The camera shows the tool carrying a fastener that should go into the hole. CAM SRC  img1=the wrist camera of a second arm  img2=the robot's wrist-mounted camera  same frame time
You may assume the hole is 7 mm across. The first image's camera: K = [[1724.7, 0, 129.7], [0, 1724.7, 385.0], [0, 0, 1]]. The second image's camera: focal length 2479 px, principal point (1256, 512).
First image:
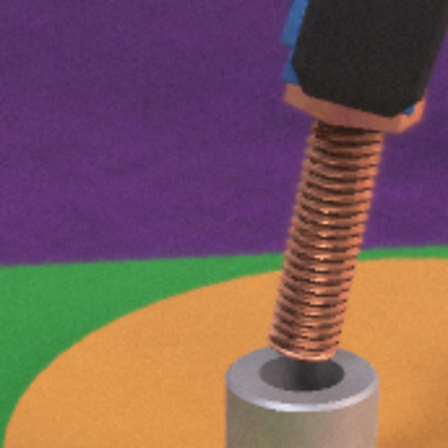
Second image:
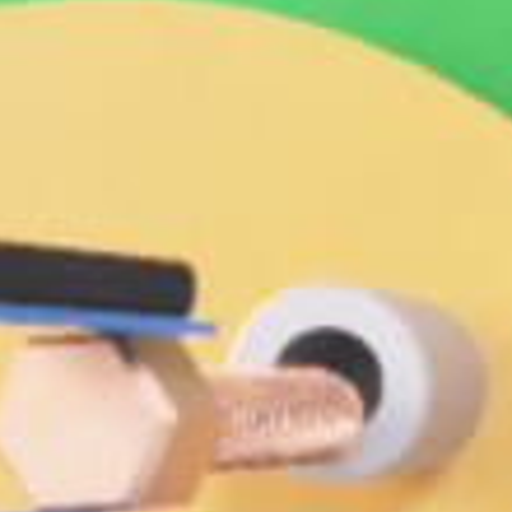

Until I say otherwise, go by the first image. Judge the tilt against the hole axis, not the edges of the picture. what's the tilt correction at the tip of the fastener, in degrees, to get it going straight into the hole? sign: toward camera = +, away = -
-2°
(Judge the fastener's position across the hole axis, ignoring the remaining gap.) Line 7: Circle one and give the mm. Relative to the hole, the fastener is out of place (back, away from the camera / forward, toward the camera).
Back, away from the camera, 2 mm
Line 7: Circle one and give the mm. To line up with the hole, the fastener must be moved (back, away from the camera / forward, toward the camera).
Forward, toward the camera, 2 mm
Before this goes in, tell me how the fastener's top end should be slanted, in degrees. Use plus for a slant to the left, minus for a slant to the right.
+10°
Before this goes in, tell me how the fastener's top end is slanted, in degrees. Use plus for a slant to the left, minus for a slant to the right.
-10°
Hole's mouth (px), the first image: (301, 372)
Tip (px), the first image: (301, 347)
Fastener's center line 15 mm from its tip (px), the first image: (338, 174)
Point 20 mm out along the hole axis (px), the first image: (305, 135)
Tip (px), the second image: (319, 417)
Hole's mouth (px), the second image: (327, 382)
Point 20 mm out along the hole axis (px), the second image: (215, 377)
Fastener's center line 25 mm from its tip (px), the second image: (84, 424)
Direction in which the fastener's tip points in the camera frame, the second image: [0.11, -0.05, 0.99]
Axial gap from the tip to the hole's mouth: 1 mm
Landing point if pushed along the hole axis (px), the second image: (326, 417)
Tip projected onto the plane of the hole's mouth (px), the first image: (301, 361)
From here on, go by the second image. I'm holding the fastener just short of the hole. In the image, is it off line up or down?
down
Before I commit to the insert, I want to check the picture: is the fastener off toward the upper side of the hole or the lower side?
It's off toward the lower side in the picture.
